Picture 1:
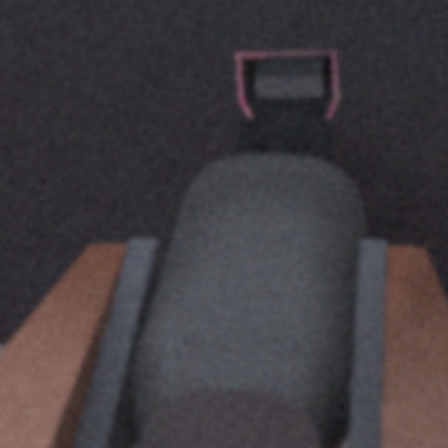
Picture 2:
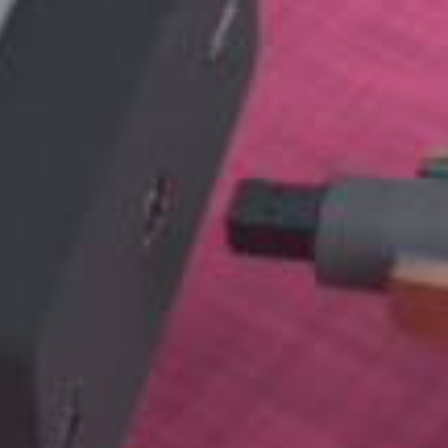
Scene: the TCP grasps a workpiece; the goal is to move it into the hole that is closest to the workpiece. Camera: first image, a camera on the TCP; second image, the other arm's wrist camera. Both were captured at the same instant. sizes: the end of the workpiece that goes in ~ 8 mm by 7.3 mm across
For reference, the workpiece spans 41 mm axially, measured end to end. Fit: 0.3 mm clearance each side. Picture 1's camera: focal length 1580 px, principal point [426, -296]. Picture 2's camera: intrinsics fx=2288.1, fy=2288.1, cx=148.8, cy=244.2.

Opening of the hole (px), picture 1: [288, 92]
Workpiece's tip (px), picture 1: [287, 154]
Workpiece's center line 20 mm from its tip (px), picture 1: [264, 278]
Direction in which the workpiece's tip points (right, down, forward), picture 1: [0.00, -0.19, 0.98]
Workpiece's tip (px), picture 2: [234, 218]
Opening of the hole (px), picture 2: [154, 208]
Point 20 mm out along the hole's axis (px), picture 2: [306, 237]
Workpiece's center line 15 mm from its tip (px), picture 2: [348, 230]
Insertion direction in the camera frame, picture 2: [-0.96, -0.19, 0.19]
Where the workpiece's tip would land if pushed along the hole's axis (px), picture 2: [156, 203]
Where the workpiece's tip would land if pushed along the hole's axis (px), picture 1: [296, 91]
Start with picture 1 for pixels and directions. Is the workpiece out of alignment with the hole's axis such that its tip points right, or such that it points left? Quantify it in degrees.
1° right
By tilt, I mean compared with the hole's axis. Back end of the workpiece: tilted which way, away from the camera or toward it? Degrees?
Toward the camera, 7°
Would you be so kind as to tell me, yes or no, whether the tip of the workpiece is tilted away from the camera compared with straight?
Yes
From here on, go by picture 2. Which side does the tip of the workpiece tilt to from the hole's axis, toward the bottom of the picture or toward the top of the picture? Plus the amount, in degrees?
5° down
